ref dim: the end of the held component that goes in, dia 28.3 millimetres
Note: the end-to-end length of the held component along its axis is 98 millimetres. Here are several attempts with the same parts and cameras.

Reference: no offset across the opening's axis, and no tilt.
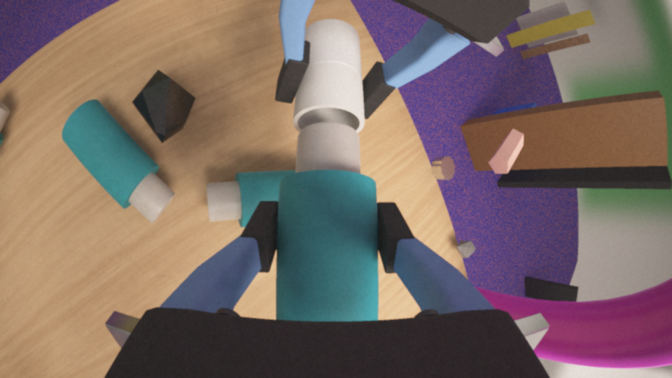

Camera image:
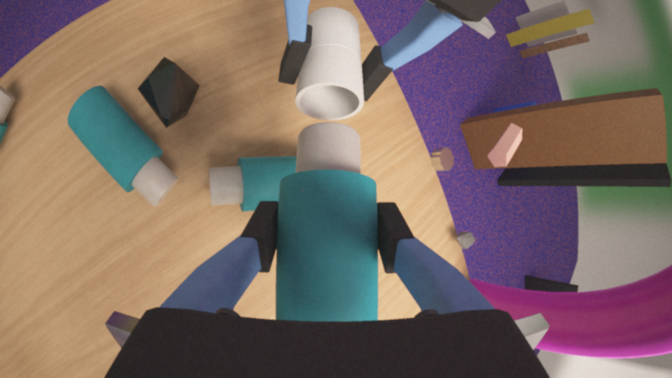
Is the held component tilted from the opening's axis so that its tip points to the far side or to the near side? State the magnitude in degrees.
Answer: 0.1 degrees to the far side
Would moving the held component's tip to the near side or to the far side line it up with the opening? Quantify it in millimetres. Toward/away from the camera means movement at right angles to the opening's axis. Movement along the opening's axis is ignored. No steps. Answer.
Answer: 0.1 mm to the far side
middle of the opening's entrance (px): (329, 103)

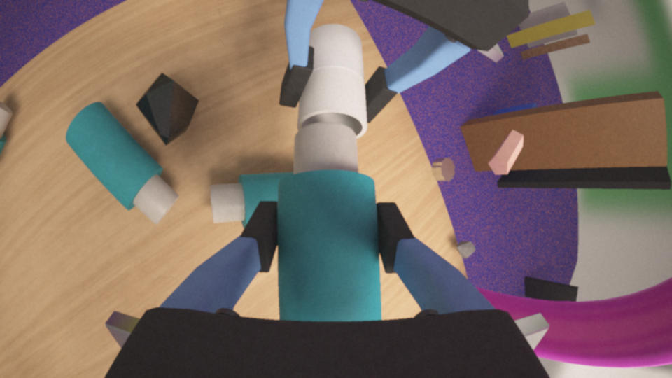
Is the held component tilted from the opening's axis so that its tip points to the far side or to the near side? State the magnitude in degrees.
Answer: 0.1 degrees to the near side
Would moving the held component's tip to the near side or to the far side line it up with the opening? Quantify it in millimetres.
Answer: 3.3 mm to the far side
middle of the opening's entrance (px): (332, 128)

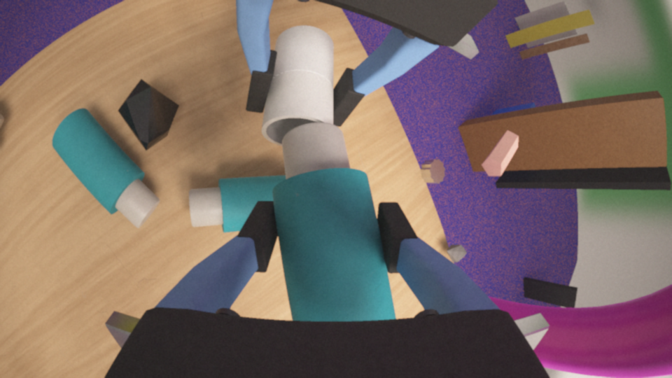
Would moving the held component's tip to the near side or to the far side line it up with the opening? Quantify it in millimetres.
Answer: 1.6 mm to the far side
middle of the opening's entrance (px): (297, 133)

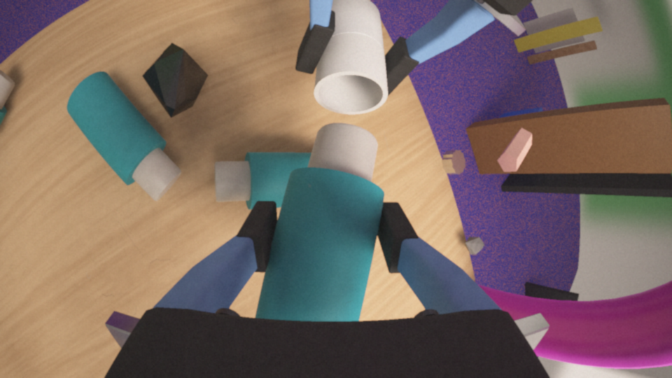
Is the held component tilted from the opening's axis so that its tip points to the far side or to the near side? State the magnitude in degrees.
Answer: 0.5 degrees to the far side
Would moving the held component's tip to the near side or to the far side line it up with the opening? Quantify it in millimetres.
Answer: 10.0 mm to the near side
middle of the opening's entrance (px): (350, 95)

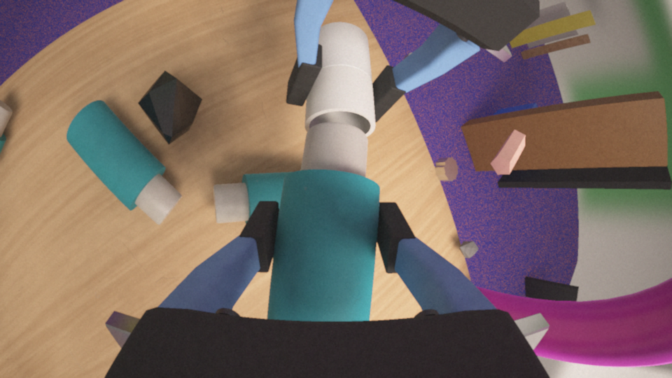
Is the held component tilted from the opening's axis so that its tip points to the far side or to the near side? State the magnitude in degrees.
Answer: 0.0 degrees
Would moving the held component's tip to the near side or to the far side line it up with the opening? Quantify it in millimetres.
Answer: 1.7 mm to the far side
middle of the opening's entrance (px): (340, 127)

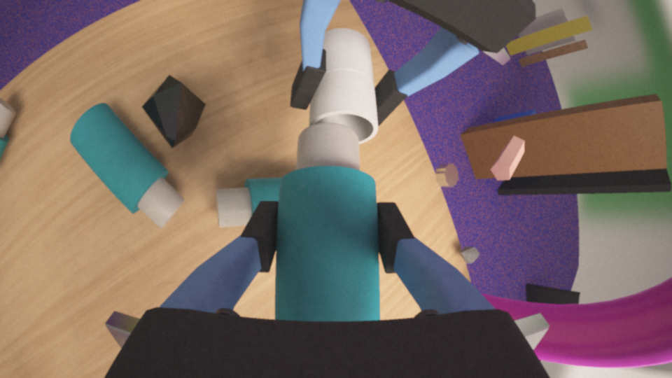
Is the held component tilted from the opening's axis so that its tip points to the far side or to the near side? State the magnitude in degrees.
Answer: 2.1 degrees to the far side
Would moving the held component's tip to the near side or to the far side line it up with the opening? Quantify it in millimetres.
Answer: 1.4 mm to the far side
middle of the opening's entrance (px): (343, 130)

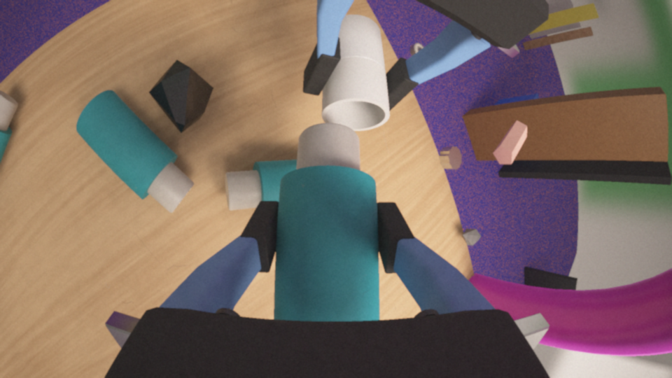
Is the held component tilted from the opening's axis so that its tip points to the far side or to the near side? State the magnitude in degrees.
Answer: 7.3 degrees to the far side
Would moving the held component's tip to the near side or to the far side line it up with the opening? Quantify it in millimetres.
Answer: 1.4 mm to the far side
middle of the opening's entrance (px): (355, 116)
